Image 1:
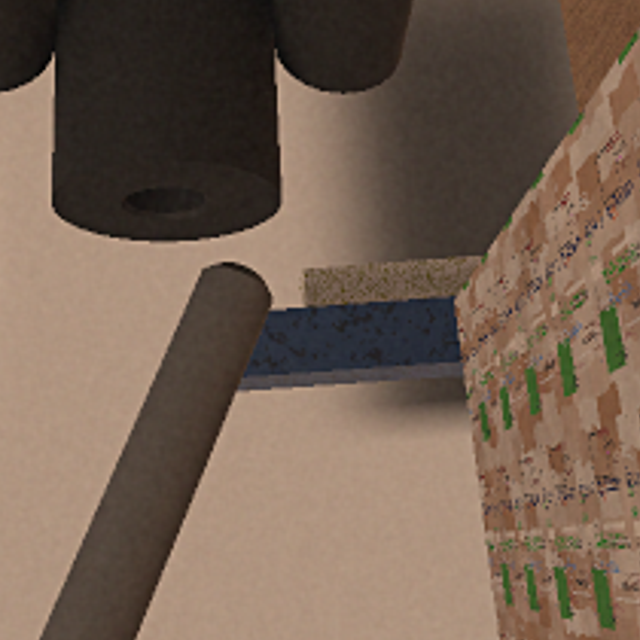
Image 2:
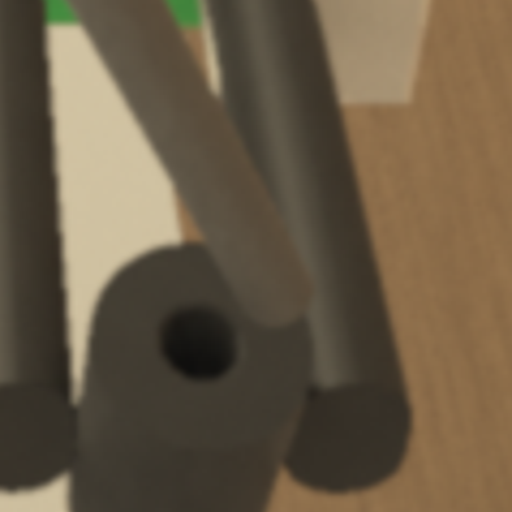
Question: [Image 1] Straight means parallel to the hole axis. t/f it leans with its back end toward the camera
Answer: true
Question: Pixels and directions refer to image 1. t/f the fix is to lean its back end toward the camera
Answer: false
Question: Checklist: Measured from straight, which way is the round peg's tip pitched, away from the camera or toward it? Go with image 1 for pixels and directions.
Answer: The tip is pitched 7° away from the camera.
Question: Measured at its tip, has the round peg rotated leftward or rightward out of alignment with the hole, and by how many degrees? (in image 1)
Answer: Rightward, 23°
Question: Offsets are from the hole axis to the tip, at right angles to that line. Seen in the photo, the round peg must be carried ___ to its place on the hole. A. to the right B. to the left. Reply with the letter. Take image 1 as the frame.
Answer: B
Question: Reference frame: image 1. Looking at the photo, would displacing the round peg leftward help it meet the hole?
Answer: Yes
